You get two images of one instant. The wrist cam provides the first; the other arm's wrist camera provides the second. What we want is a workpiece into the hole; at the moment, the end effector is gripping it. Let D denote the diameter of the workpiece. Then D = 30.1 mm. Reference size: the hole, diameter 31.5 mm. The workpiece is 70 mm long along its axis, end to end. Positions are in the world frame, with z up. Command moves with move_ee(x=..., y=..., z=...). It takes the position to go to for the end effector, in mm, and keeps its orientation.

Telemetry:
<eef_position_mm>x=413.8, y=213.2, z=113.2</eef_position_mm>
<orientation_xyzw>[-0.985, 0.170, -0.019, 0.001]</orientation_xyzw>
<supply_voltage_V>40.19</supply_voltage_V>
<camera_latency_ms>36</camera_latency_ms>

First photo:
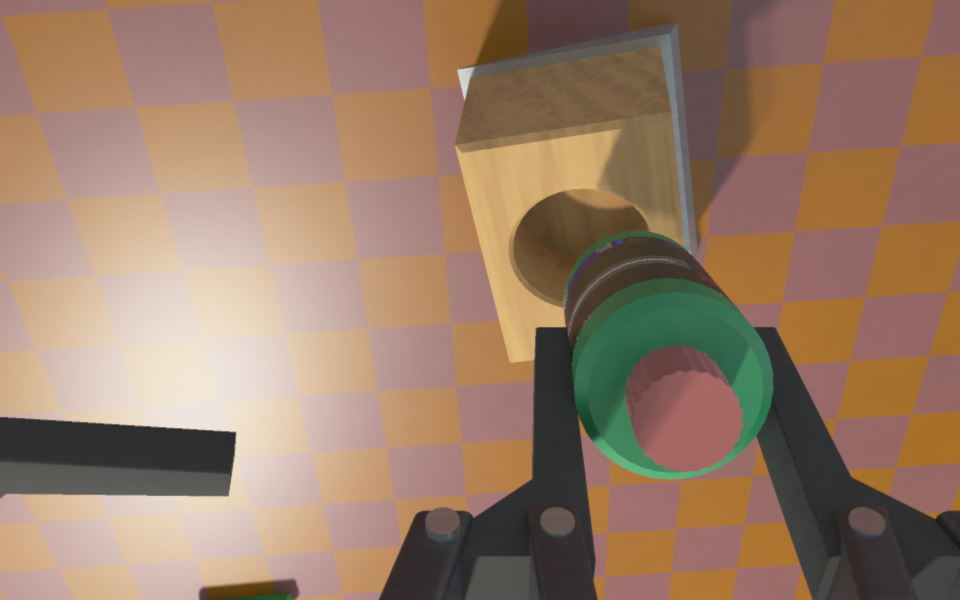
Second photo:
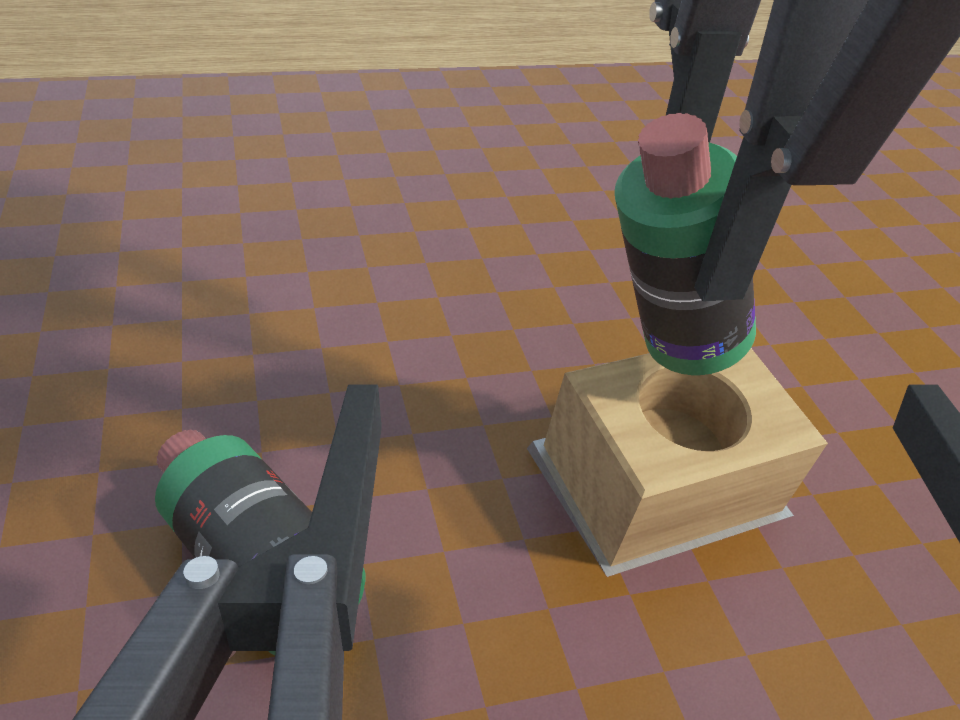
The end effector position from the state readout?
x=413.8, y=213.2, z=113.2
